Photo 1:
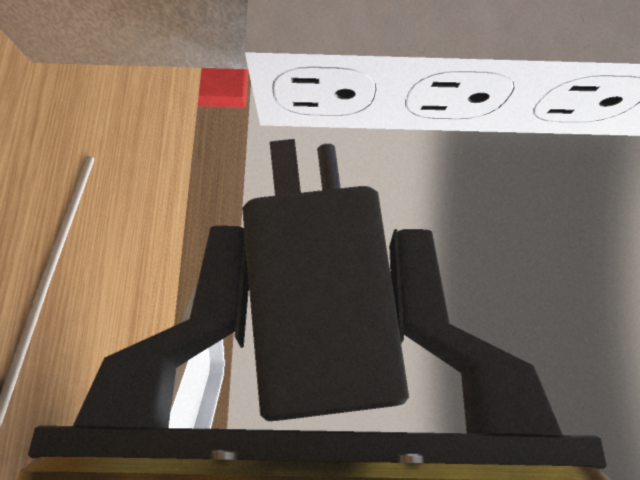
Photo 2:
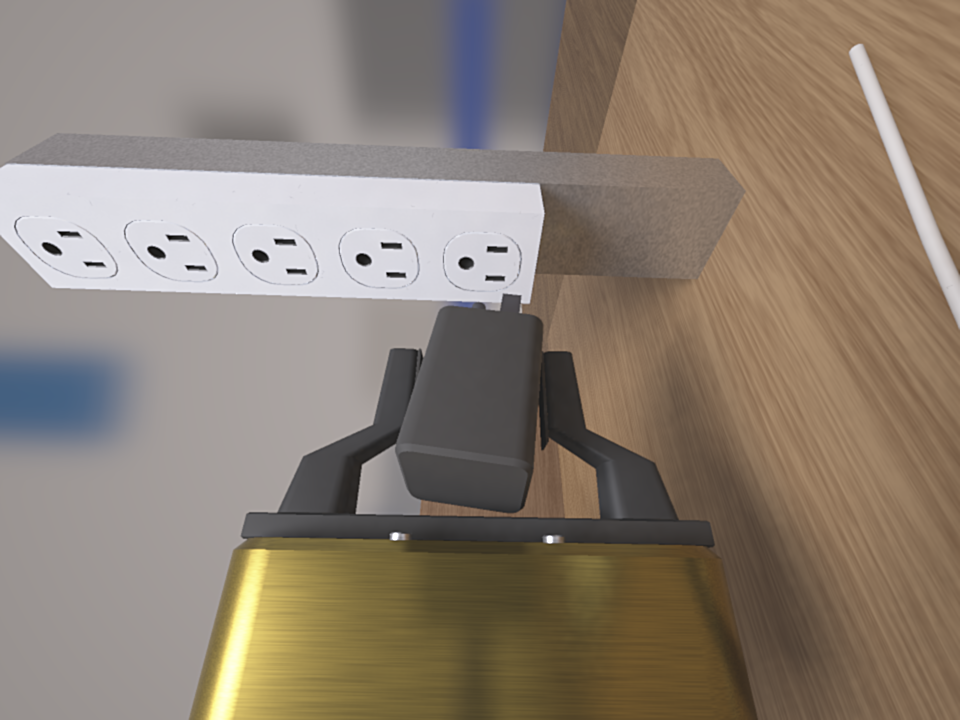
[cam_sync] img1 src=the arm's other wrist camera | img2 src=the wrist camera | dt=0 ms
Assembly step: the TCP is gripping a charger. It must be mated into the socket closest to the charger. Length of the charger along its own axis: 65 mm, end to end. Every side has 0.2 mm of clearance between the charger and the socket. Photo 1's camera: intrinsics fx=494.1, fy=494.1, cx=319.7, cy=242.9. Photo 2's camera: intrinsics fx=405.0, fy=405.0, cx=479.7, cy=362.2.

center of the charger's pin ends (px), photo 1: (303, 148)
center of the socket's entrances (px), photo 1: (324, 93)
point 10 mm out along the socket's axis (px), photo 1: (323, 126)
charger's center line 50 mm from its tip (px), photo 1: (326, 343)
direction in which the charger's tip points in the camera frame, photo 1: [-0.12, -0.97, 0.22]
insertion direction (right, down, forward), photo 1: [0.02, -0.98, 0.22]
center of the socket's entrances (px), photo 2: (482, 264)
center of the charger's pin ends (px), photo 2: (496, 307)
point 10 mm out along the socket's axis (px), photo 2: (481, 281)
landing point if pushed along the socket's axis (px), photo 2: (495, 274)
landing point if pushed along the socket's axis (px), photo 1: (305, 84)

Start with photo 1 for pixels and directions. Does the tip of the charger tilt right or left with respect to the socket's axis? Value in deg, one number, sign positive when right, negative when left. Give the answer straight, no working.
-7.7

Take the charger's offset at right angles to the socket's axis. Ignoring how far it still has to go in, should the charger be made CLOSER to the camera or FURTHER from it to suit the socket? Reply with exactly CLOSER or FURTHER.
FURTHER
